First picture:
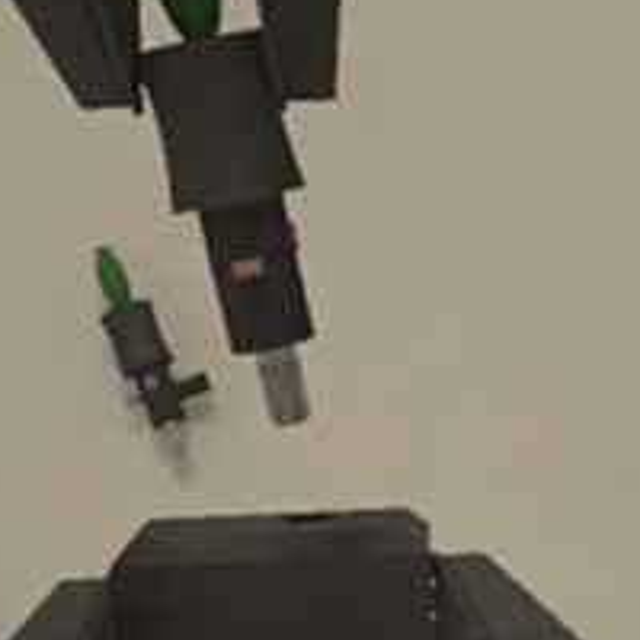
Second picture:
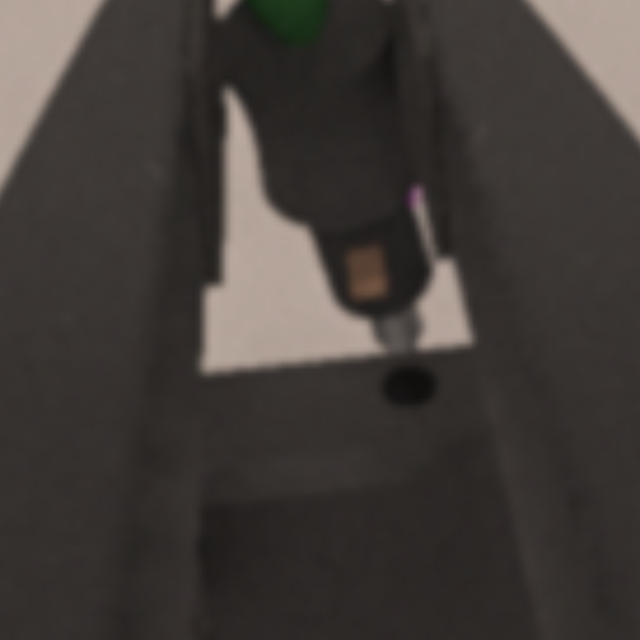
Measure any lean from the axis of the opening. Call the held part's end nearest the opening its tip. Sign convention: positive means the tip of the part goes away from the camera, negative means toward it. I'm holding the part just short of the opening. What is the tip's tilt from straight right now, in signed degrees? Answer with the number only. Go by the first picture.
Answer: 2.0

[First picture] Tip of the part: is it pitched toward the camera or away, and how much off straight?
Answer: Away, 2.0°

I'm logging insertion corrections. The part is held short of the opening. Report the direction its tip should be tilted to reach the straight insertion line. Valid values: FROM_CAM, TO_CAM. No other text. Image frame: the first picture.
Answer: TO_CAM

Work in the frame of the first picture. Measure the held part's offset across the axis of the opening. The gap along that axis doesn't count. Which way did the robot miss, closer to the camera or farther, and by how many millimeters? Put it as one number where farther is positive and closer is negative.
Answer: -4 mm

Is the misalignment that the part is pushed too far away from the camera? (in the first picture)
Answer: No

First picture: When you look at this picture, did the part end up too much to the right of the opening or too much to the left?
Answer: left

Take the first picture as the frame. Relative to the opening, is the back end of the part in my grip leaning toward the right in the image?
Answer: No
